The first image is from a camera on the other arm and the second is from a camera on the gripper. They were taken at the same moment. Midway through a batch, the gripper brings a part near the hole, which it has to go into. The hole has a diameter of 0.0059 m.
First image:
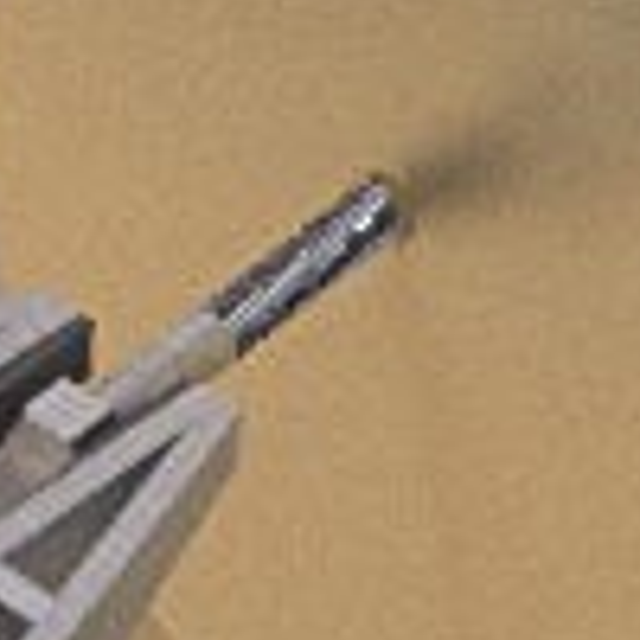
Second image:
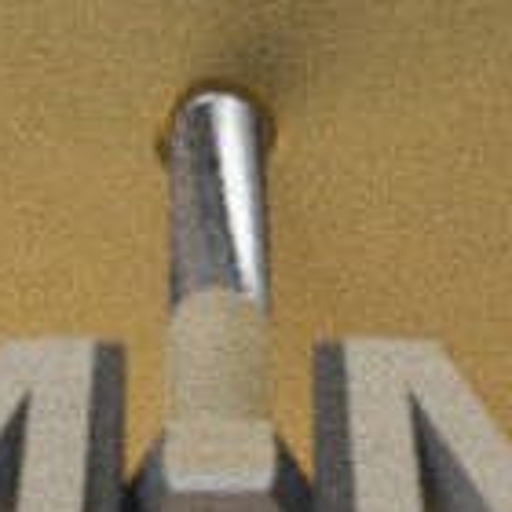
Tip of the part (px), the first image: (378, 210)
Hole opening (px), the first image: (382, 212)
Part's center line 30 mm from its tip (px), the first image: (114, 412)
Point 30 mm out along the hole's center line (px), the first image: (85, 368)
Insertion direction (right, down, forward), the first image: [0.72, -0.35, 0.60]
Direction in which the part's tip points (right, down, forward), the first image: [0.64, -0.45, 0.62]
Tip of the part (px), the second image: (219, 134)
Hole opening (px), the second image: (220, 137)
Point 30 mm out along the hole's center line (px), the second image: (140, 421)
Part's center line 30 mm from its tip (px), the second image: (219, 461)
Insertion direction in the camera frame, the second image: [0.12, -0.28, 0.95]
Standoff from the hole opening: 0.5 mm
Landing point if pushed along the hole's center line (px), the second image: (220, 130)
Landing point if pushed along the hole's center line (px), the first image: (382, 208)

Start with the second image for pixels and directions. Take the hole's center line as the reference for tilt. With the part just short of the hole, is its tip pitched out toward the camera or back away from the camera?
Out toward the camera

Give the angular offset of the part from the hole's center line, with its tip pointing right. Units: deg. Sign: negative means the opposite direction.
-7

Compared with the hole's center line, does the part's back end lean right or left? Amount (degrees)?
Right, 7 deg
